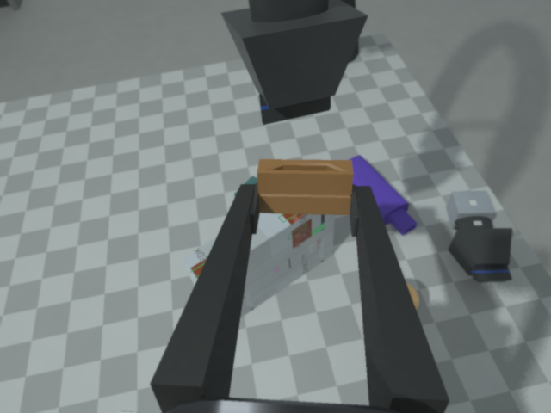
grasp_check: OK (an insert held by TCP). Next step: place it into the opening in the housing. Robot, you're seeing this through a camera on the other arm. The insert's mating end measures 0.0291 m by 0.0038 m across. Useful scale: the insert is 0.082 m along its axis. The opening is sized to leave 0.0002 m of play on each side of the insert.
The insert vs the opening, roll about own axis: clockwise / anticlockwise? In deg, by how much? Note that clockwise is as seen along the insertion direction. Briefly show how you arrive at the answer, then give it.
Across its tip, its midline runs from (263, 122) to (326, 109)
Matched to the opening, that would run from (262, 116) to (329, 114)
So it's rolled about 22° anticlockwise
Answer: Anticlockwise, 22°
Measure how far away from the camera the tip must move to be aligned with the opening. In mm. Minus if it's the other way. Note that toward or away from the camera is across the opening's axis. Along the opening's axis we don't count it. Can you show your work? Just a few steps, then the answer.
Tip at (295, 115), opening at (304, 166)
Gap along the axis ≈ 22.4 mm
Pushed straight in, it lands at (295, 162)
Its miss has a component of 4.2 px further from the camera
Scale that way ≈ 1.3 px/mm
Offset = 4.2 / 1.3 = 3.2 mm
Answer: -3.2
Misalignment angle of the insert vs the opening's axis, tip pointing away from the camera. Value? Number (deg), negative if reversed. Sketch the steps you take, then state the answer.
Tip at (295, 115)
30 mm back along its center line: (291, 39)
If it were straight, that would be at (295, 39)
The difference has a component of 0.1 px further from the camera
At about 0.95 px/mm, that's 0.1 / 0.95 = 0.1 mm
Its rear end leans asin(0.1 / 30) = 0° that way
Answer: 0
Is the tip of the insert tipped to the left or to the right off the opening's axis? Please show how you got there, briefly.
Tip at (295, 115)
30 mm back along its center line: (291, 39)
If it were straight, that would be at (295, 39)
The difference has a component of 3.3 px to the left
At about 2.8 px/mm, that's 3.3 / 2.8 = 1.2 mm
Its rear end leans asin(1.2 / 30) = 2° that way, so its tip points to the right
Answer: Right
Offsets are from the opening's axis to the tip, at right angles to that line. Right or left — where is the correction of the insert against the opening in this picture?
Right
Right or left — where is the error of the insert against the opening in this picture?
Left
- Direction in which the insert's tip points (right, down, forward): [0.08, 0.77, 0.63]
